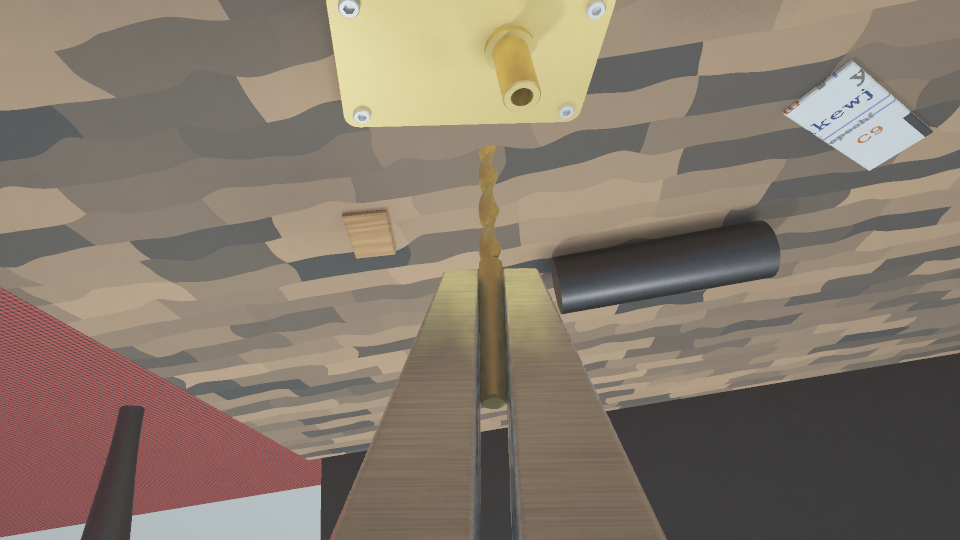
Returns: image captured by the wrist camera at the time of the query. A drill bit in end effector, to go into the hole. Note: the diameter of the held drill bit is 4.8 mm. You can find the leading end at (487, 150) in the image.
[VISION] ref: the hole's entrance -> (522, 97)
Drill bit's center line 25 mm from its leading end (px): (489, 216)
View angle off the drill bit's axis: 35.7 degrees
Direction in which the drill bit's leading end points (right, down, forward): [-0.01, -0.75, 0.67]
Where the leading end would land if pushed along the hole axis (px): (480, 113)
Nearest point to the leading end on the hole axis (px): (531, 134)
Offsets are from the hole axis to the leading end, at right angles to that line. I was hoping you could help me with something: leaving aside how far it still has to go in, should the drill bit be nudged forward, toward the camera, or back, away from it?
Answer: forward
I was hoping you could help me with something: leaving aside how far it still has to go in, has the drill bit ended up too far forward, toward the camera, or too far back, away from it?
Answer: back
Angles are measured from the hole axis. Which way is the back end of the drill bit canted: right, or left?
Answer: It's canted left.
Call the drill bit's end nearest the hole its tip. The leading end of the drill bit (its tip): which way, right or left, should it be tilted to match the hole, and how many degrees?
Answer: Left, 5.1°
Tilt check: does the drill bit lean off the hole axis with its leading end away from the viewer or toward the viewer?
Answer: Away
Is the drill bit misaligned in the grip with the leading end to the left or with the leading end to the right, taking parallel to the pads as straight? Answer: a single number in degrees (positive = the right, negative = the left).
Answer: -0.3
